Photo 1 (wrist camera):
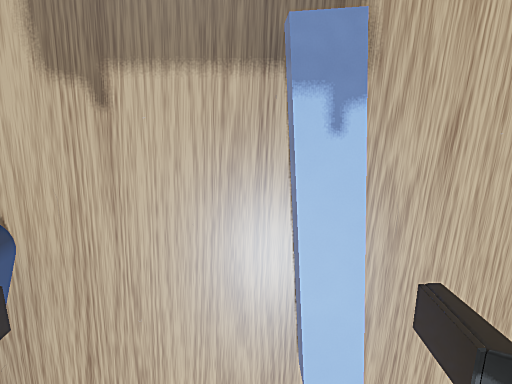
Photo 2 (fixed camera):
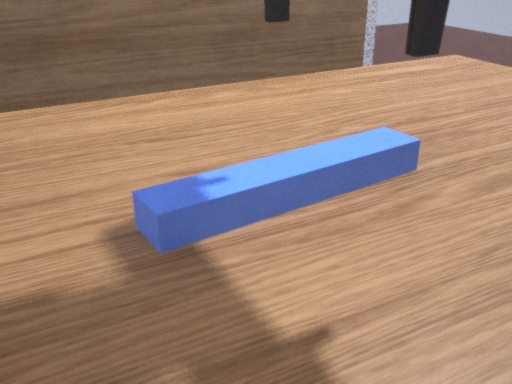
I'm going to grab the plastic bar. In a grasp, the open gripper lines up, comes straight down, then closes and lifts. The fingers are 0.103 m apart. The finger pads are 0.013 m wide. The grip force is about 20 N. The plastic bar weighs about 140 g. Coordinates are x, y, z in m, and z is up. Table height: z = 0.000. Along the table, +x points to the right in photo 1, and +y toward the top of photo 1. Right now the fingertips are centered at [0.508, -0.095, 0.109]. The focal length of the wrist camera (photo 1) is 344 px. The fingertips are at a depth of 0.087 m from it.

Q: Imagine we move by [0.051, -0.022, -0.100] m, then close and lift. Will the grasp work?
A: Yes

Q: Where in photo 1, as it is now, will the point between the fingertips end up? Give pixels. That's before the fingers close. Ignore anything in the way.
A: [327, 238]

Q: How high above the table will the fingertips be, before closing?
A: 0.010 m

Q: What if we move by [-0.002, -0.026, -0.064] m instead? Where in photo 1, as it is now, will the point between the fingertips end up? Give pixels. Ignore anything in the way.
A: [225, 278]

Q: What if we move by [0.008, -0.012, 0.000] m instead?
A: [245, 345]
